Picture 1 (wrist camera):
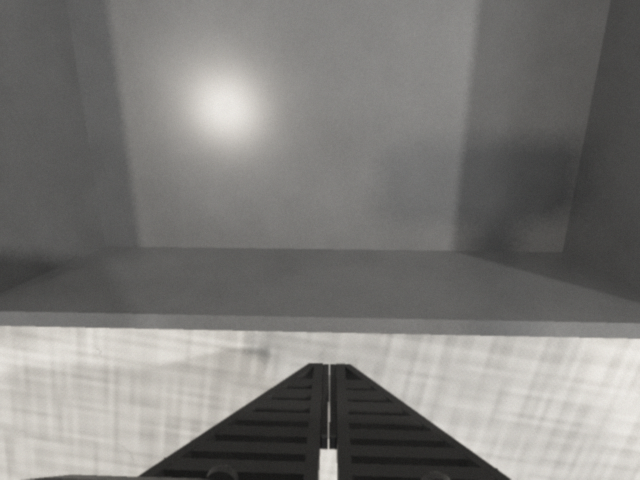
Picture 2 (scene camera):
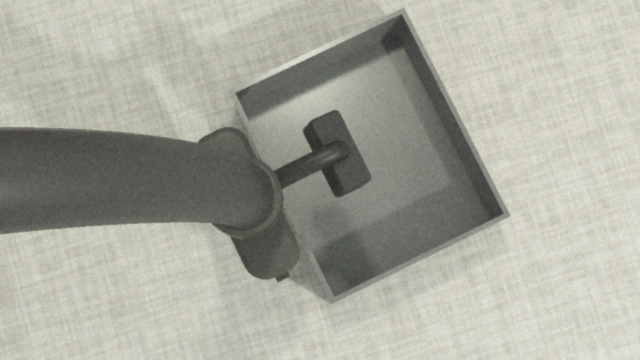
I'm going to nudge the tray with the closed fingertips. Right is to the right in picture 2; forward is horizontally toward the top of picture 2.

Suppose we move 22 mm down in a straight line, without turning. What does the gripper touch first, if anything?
Nothing
